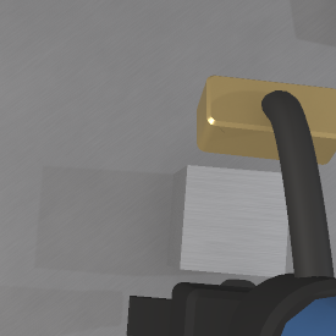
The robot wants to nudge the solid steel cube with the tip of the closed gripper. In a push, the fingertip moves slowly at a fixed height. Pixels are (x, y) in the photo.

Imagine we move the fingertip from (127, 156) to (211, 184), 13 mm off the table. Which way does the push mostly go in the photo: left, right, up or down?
right

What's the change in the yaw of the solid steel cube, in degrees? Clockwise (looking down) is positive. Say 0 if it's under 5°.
31
